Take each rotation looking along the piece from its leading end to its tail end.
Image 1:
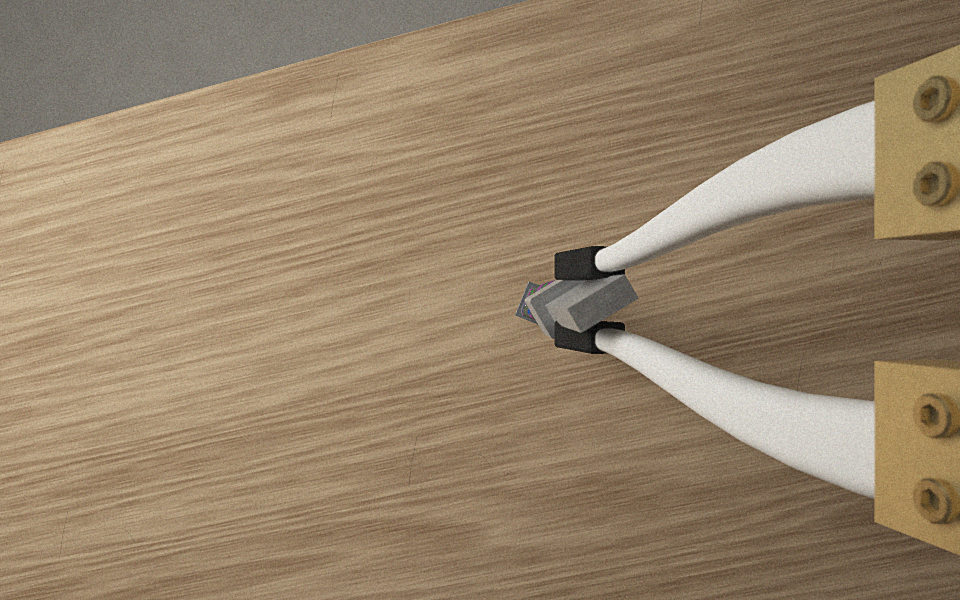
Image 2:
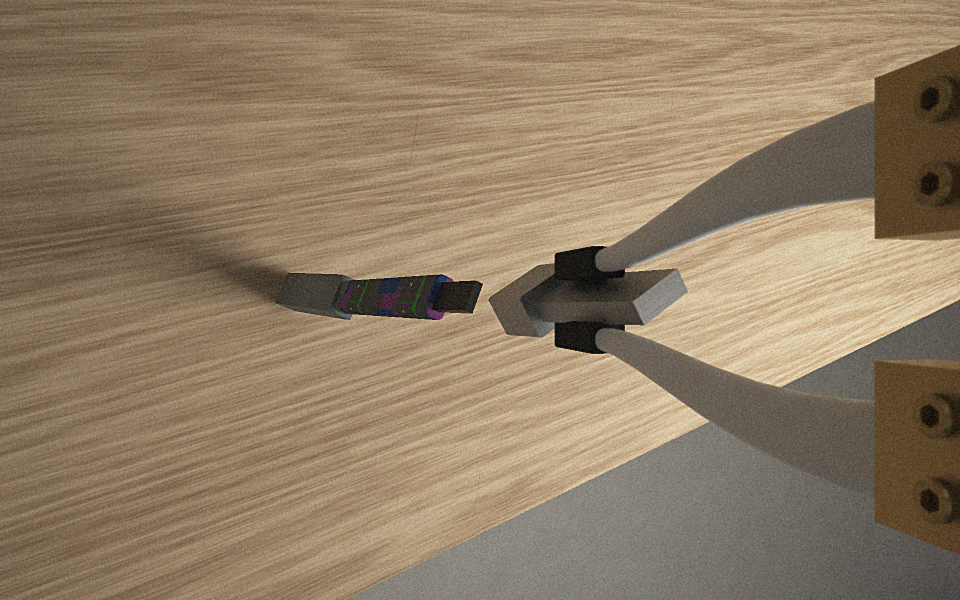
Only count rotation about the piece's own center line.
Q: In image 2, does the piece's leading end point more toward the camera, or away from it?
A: away

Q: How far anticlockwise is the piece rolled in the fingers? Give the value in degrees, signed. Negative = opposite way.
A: -31

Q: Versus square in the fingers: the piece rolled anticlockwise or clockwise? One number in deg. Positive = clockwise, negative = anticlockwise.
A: 31
